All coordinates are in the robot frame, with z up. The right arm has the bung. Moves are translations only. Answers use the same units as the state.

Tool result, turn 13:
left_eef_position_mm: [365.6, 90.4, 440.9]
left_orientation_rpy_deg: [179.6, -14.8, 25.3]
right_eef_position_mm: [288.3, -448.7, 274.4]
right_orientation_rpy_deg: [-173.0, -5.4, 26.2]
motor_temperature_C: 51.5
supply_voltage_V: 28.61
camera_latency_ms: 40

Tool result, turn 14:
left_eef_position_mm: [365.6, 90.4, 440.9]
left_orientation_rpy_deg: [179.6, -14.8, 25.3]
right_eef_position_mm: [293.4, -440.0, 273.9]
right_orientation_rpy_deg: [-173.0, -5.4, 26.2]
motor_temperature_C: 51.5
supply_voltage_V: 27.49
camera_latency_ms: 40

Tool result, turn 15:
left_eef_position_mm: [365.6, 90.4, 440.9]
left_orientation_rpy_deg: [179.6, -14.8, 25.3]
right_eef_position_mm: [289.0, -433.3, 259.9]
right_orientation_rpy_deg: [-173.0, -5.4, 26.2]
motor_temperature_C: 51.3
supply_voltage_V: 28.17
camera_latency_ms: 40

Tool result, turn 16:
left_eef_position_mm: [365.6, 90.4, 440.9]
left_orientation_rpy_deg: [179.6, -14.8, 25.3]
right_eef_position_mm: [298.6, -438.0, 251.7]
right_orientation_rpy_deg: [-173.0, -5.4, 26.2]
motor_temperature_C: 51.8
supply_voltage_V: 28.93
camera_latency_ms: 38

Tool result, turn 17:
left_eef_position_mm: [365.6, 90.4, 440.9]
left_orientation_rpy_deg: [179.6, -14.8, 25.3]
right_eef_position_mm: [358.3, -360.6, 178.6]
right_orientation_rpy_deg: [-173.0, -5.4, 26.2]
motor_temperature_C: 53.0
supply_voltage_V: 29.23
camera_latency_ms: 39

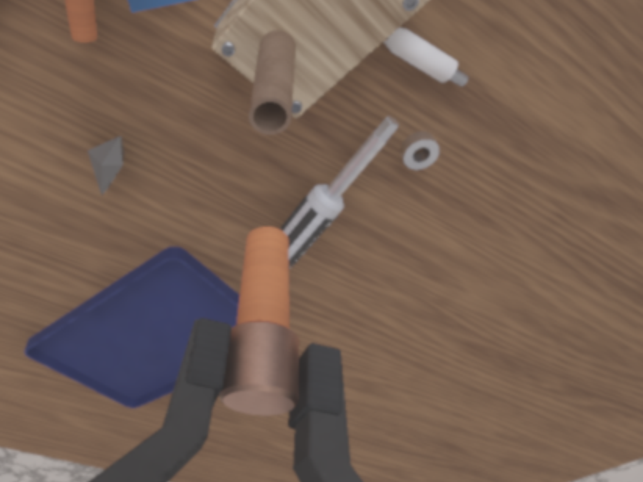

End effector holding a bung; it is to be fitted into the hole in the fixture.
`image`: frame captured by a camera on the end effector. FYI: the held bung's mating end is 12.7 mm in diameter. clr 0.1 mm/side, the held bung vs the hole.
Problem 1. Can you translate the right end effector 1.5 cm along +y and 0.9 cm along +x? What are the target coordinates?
[367.3, -345.6, 178.6]
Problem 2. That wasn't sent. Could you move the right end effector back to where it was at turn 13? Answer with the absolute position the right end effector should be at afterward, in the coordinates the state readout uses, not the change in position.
[288.3, -448.7, 274.4]
